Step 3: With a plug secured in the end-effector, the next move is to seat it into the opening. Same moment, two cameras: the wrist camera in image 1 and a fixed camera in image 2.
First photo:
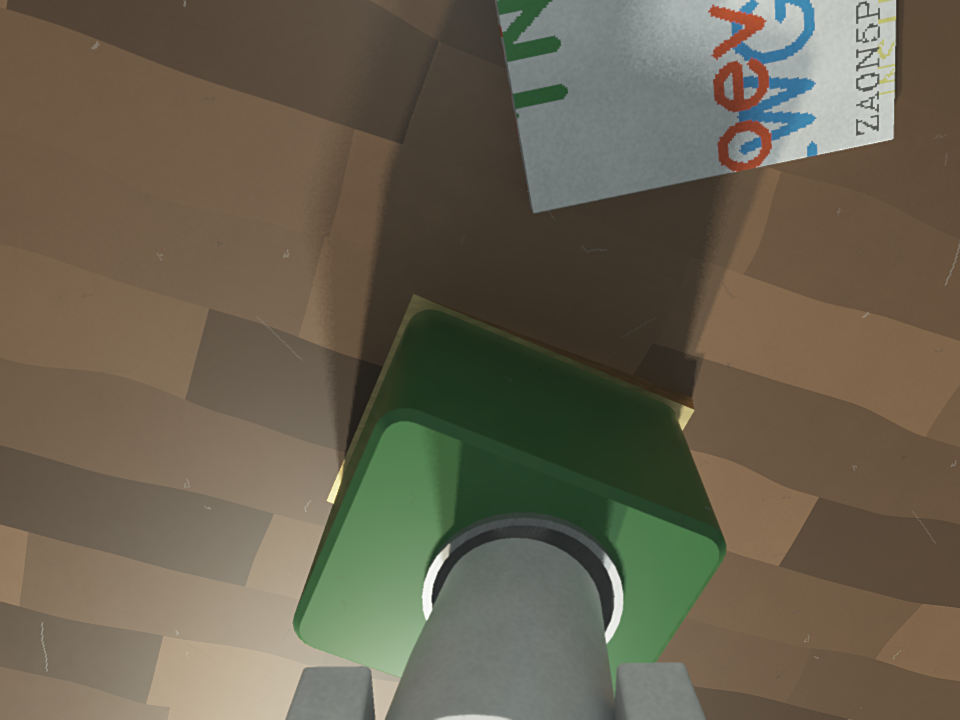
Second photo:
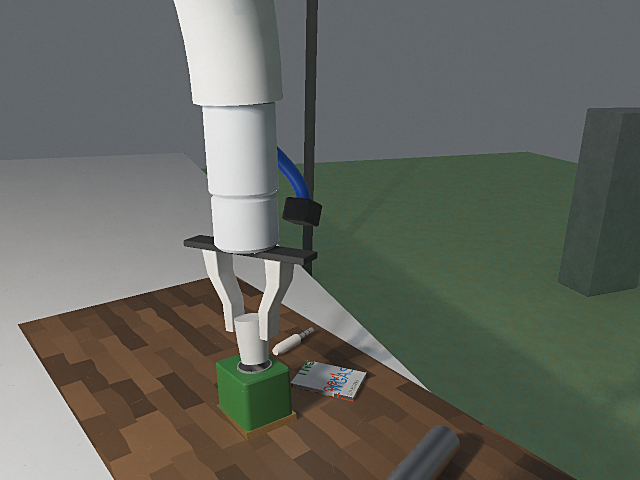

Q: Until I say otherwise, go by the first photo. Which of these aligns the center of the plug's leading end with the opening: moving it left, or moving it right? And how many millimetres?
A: right, 0.3 mm
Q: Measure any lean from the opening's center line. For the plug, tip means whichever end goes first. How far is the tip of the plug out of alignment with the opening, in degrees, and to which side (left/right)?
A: 6 degrees, right
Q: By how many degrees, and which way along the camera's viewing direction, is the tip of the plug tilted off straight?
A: 4° away from the camera
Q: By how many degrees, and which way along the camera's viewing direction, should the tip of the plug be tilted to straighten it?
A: 4° toward the camera
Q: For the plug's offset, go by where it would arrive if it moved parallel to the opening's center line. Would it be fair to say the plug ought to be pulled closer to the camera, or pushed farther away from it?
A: pushed
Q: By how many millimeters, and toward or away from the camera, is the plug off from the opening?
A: 1.8 mm toward the camera.
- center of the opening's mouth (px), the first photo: (522, 602)
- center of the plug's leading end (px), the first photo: (520, 608)
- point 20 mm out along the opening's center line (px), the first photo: (524, 695)
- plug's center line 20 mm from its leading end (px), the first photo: (507, 696)
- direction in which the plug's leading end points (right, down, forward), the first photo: [0.13, -0.33, 0.93]
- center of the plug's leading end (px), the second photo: (255, 360)
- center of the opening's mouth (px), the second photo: (254, 364)
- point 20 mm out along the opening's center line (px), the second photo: (253, 344)
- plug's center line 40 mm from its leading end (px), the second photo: (250, 318)
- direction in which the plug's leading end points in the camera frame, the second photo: [0.09, 0.99, 0.13]
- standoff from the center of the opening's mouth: 3.5 mm
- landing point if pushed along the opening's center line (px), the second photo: (255, 363)
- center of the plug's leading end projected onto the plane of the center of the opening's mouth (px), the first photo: (520, 593)
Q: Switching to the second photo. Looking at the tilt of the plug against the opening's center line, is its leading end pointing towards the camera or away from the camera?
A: towards
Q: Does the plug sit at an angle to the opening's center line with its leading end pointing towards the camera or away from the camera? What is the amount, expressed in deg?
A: towards, 7 degrees
